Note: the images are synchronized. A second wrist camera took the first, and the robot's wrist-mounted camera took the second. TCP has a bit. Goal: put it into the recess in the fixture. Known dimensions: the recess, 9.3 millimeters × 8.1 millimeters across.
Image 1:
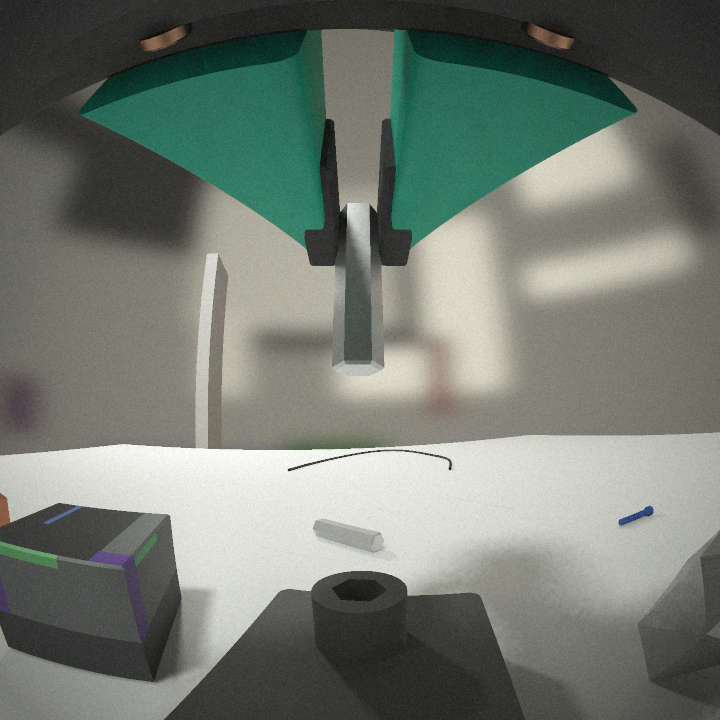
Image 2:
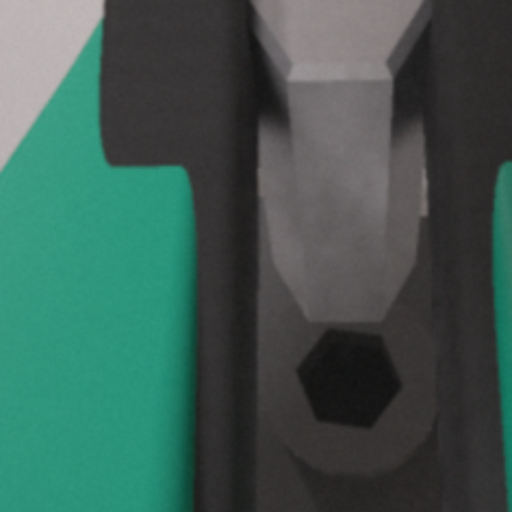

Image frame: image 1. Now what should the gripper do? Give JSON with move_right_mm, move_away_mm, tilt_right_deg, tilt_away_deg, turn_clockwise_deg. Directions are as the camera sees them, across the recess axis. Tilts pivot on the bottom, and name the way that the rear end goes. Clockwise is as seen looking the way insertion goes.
{"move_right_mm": -0.8, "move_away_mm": -3.1, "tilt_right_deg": -1, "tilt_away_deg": -9, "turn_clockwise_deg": 8}
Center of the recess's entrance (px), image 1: [359, 589]
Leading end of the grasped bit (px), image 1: [358, 370]
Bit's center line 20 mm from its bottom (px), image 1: [358, 269]
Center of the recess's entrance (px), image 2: [348, 377]
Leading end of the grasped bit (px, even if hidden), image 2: [344, 265]
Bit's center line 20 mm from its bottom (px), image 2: [341, 135]
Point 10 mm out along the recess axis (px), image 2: [345, 364]
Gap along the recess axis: 37 mm
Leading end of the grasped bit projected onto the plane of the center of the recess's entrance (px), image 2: [356, 341]
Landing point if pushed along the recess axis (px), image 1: [363, 581]
